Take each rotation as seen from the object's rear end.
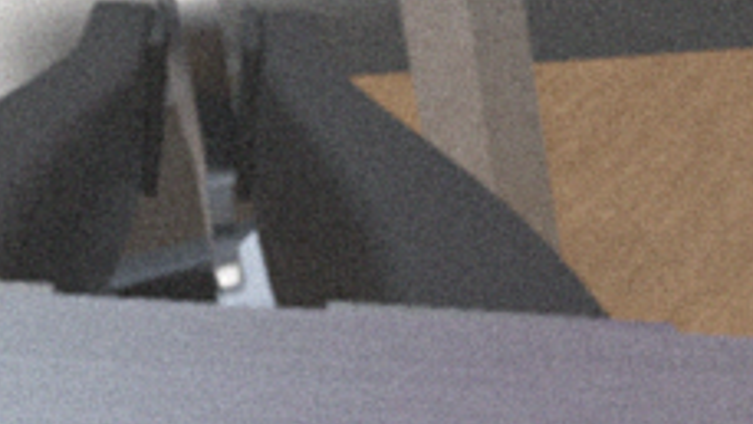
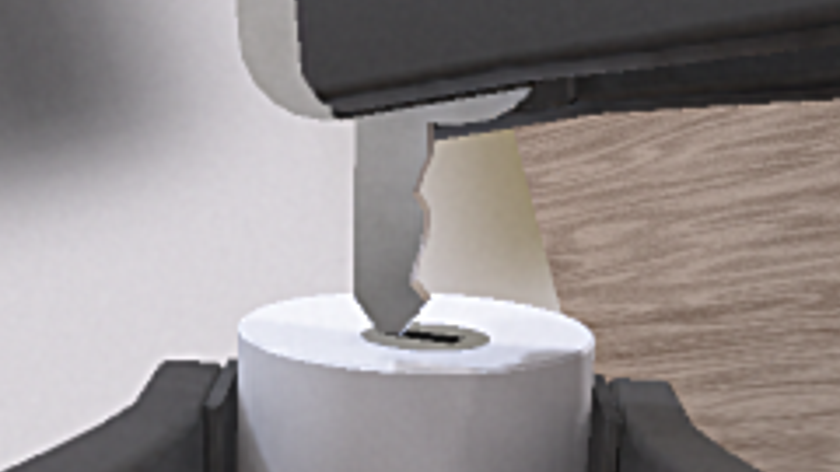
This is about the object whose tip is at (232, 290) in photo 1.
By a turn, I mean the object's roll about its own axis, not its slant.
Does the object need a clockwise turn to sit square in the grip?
yes
